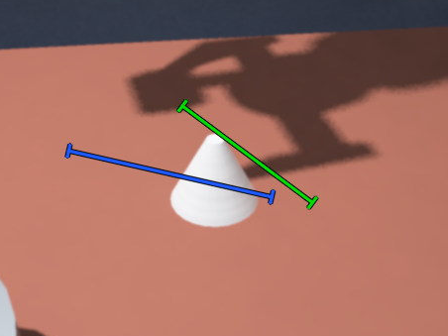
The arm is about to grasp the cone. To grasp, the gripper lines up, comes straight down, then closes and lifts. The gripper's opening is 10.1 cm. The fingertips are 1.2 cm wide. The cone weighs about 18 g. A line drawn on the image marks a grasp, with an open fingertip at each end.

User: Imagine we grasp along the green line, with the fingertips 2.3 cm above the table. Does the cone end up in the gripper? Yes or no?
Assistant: No
